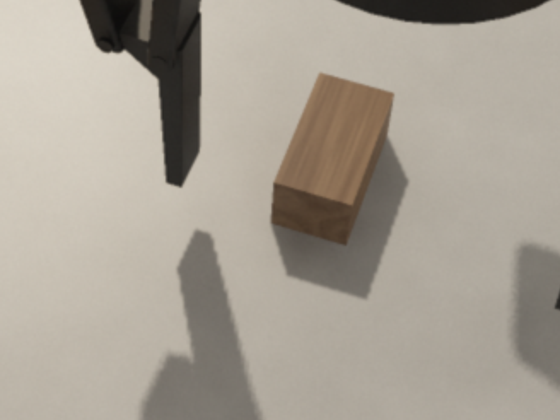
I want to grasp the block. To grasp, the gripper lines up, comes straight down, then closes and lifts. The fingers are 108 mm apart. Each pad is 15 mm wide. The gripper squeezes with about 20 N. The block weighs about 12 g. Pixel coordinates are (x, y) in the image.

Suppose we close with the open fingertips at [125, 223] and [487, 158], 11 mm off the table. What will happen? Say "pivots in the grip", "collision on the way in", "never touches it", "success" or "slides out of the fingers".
success
